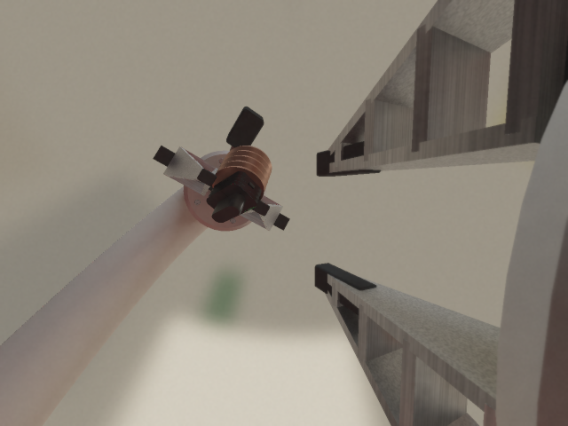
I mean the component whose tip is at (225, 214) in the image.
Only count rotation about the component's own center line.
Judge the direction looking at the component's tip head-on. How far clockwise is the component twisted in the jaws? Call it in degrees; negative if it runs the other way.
19
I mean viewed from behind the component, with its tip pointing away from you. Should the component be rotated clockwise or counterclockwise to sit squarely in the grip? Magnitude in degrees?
19° clockwise
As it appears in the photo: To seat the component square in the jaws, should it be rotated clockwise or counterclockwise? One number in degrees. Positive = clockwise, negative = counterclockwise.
-19
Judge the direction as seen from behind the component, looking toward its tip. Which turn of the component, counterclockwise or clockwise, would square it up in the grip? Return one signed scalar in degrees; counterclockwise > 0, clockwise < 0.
-19
